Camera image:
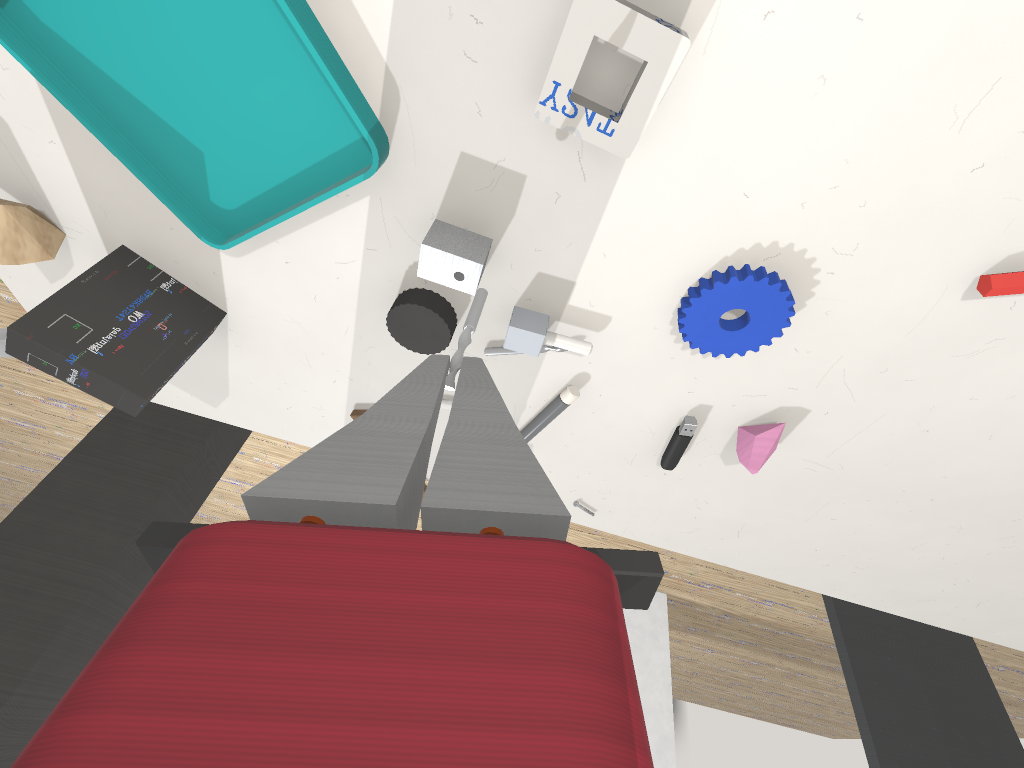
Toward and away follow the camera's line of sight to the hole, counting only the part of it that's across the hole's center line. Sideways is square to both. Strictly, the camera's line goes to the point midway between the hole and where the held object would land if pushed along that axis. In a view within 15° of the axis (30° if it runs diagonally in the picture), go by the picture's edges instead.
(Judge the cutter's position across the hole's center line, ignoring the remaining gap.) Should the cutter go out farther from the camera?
Yes
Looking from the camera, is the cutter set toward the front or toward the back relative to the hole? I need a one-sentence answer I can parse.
It is set toward the front.
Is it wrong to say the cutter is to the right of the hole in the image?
No
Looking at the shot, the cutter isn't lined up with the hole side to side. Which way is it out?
Right
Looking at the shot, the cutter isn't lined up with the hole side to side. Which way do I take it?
Left
